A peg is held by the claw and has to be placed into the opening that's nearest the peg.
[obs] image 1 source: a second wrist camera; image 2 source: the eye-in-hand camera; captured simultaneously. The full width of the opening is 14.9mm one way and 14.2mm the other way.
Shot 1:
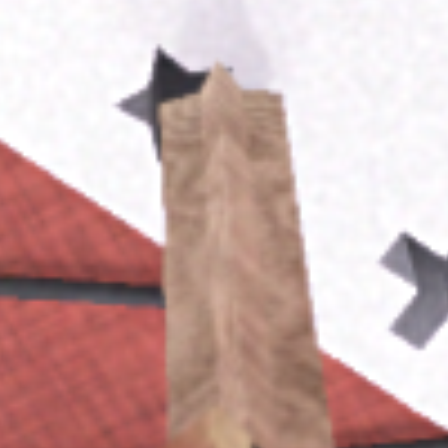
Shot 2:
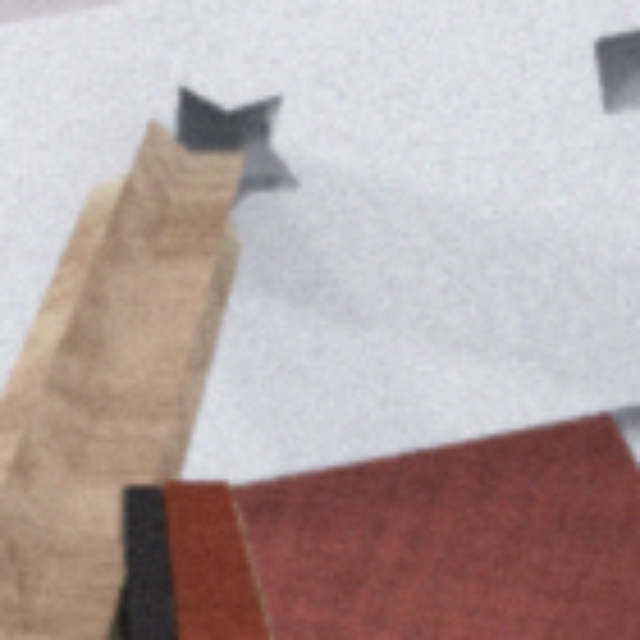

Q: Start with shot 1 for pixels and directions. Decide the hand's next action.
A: Tilt the peg's rear end 9° towards the camera, pivoting on its tip. Roll it 13° counterclockwise, as seen from its rear end. Move the peg 5.2 mm left and 0.8 mm towards the camera. Then guide it straight in.
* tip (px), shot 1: (223, 115)
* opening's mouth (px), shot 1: (178, 105)
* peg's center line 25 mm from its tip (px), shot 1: (233, 240)
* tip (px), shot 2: (175, 195)
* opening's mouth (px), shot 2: (222, 155)
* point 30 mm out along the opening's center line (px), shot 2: (235, 319)
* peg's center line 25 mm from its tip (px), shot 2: (135, 309)
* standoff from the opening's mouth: 1.2 mm
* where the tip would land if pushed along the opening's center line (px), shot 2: (174, 189)
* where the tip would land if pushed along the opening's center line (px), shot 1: (223, 111)
